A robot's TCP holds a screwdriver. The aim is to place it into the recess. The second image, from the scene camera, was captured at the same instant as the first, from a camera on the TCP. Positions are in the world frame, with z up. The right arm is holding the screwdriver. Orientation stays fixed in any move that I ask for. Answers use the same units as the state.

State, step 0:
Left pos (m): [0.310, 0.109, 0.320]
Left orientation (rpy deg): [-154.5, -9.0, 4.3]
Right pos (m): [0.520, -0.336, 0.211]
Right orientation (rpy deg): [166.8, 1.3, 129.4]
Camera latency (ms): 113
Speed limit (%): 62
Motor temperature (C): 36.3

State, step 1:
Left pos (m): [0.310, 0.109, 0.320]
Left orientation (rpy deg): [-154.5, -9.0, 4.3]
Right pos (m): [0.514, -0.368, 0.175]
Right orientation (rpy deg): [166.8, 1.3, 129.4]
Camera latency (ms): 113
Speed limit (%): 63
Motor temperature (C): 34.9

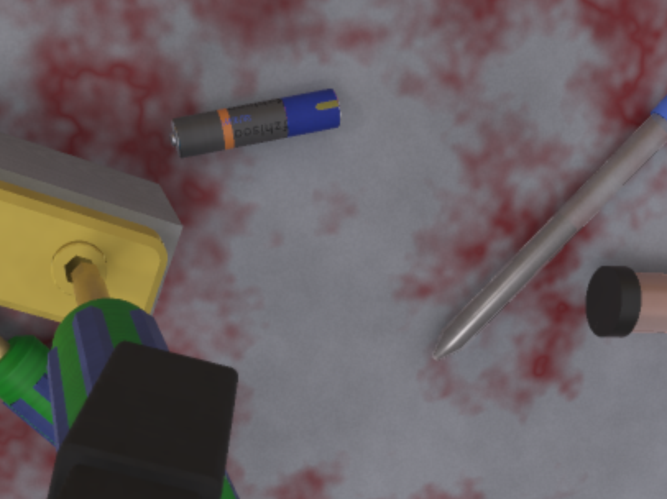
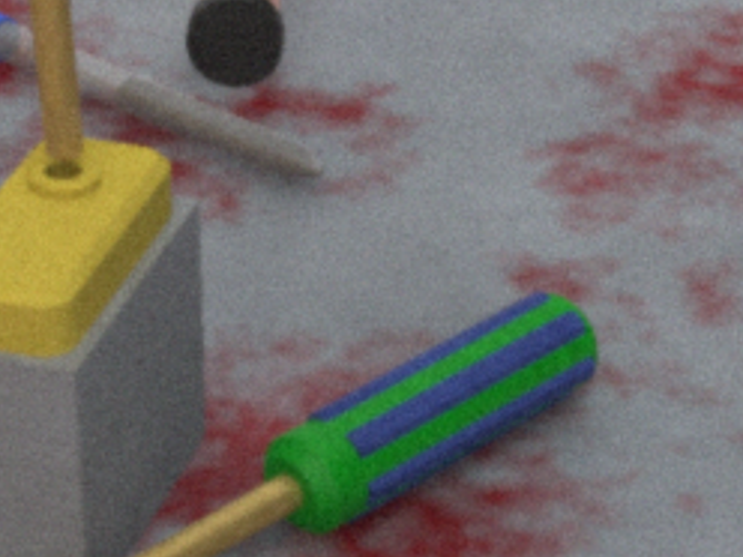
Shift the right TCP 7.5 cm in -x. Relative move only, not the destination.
[-0.075, 0.000, 0.000]
